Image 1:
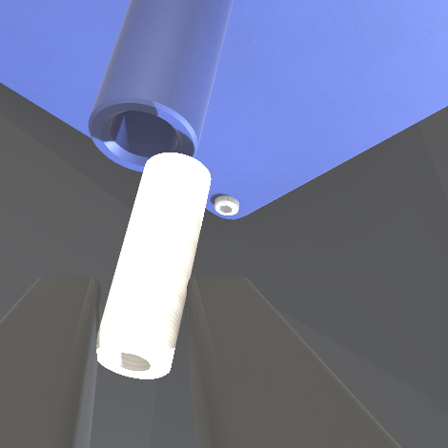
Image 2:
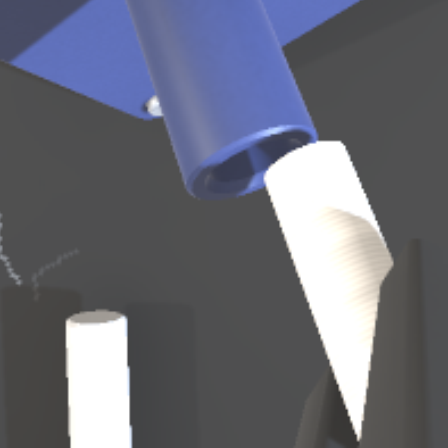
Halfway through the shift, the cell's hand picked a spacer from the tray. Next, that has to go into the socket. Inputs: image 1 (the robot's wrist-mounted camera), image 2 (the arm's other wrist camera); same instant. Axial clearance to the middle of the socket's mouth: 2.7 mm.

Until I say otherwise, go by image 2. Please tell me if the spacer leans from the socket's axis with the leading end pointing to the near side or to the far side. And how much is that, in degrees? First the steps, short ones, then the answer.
Leading end at [304, 163]
10 mm back along its center line: [346, 268]
If it were straight, that would be at [347, 268]
The difference has a component of 0.4 px to the near side
At about 2.97 px/mm, that's 0.4 / 2.97 = 0.1 mm
Its back end leans asin(0.1 / 10) = 1° that way, so its leading end points to the far side
Answer: far side, 1°

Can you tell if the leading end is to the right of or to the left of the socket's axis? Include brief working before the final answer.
Leading end at [304, 163], socket at [255, 166]
Gap along the axis ≈ 2.7 mm
Pushed straight in, it lands at [294, 137]
Its miss has a component of 47.3 px right
Scale that way ≈ 11.05 px/mm
Offset = 47.3 / 11.05 = 4.3 mm
Answer: right

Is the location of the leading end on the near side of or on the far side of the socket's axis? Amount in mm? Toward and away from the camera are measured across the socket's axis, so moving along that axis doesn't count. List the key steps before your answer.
Image 2: leading end at [304, 163], socket at [255, 166]
Image 1: leading end at [177, 175], socket at [141, 139]
Let g be the gap along the axis, d the offset away from image 2's camera, and s the offset to the right in image 2
s ≈ 4.3 mm
In image 2 it looks 1.5 mm out along the axis: 0.93 g + 0.36 d - 0.01 s = 1.5
In image 1 it looks 5.0 mm across the axis (right is positive): -0.68 d + 0.74 s = 5.0
Solving: g = 2.7 mm, d = -2.7 mm
Answer: near side, 2.7 mm
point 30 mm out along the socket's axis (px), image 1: [70, 382]
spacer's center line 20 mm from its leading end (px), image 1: [139, 330]
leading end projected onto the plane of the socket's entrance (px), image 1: [182, 156]
